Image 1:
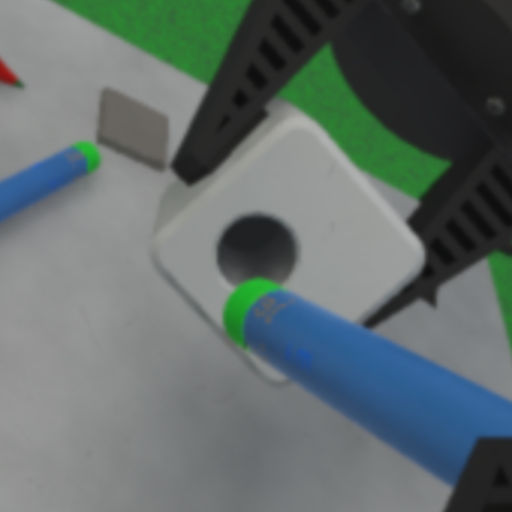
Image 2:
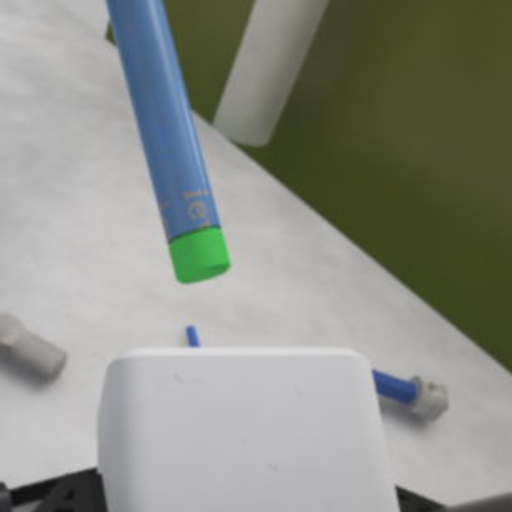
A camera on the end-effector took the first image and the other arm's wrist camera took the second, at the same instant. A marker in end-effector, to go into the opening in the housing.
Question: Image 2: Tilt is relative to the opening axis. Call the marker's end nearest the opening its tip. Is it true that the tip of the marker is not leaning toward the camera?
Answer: Yes
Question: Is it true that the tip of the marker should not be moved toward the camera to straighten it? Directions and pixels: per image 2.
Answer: No
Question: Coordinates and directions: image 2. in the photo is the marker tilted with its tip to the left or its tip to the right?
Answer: right
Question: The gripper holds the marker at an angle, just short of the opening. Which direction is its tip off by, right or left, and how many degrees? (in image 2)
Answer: Right, 8 degrees
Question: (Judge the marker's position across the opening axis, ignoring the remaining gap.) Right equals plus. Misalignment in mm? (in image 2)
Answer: -3 mm
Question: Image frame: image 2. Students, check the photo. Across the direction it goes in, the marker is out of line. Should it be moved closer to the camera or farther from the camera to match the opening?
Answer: Closer
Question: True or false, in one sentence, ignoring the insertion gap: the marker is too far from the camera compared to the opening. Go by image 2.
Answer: True, it is too far from the camera.
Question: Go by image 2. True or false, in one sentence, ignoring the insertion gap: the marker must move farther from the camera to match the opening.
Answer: False, it must not move farther from the camera.
